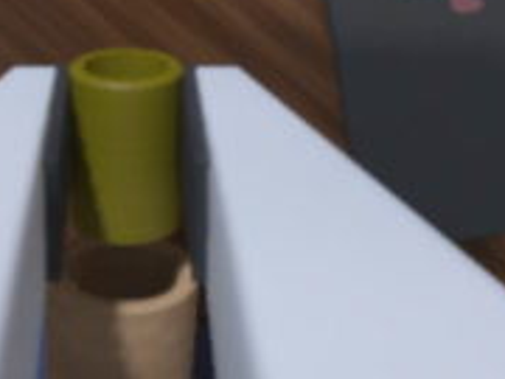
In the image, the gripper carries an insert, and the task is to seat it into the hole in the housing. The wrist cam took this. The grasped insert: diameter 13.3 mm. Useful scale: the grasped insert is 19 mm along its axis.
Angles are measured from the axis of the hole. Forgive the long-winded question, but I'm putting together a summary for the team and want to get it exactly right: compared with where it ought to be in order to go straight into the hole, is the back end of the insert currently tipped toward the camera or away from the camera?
Away

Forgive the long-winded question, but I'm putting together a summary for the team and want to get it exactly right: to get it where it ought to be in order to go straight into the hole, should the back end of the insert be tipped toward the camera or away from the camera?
Toward

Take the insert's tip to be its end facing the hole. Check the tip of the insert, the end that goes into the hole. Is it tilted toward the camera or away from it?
Toward the camera

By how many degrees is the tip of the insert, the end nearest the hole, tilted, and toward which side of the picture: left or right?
2.9° to the right
